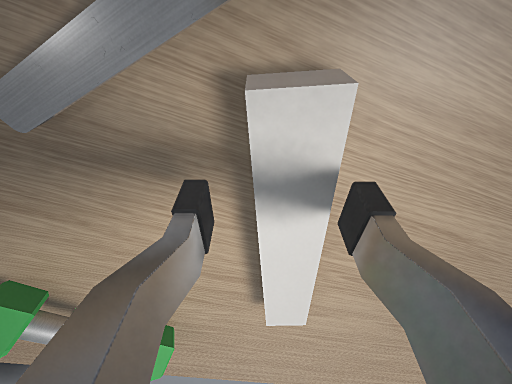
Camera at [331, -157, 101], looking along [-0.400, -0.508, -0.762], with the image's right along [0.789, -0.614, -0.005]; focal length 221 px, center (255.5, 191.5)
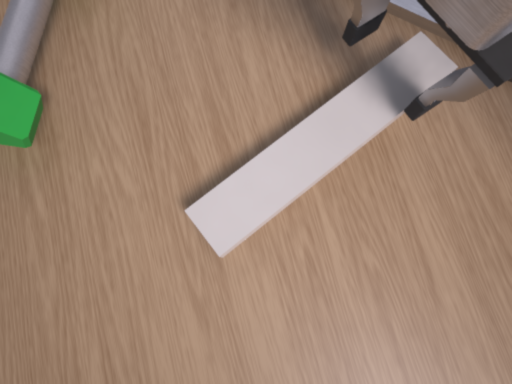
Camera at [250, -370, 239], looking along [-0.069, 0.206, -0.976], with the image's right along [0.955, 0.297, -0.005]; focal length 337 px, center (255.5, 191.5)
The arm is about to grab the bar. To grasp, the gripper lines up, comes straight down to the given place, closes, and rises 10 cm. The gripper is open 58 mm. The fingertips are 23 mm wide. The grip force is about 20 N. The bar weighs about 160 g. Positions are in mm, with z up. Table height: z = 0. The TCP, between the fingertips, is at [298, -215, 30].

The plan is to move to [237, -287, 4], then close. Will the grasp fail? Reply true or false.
true

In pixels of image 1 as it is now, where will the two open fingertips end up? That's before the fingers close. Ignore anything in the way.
[227, 265] and [299, 266]

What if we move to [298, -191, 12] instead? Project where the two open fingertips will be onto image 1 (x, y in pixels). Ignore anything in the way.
[179, 144] and [309, 145]

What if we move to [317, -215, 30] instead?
[245, 181] and [388, 183]

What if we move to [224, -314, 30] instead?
[234, 315] and [307, 316]

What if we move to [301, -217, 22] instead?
[221, 190] and [346, 191]

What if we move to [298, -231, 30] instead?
[235, 222] and [357, 223]

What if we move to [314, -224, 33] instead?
[252, 202] and [390, 204]

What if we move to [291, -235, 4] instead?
[234, 197] and [332, 198]
